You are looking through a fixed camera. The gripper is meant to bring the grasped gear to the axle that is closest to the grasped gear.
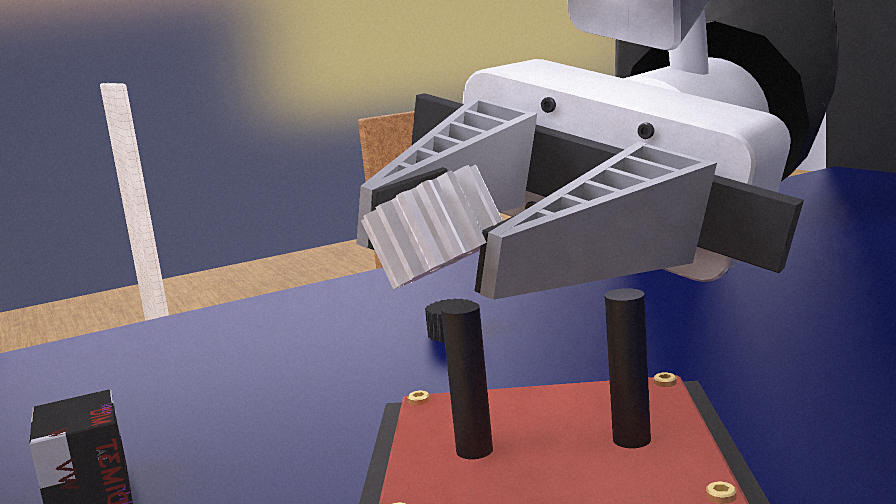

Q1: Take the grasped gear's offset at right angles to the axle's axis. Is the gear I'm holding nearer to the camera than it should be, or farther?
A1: It's nearer than it should be.

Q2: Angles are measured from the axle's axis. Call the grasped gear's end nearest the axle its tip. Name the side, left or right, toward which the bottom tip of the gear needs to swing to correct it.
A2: left

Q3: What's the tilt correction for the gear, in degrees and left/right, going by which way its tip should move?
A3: 20° left

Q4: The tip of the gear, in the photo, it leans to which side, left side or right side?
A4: right

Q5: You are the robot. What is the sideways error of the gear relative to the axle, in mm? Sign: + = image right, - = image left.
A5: -1.1 mm

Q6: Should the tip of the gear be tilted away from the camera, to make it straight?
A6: Yes
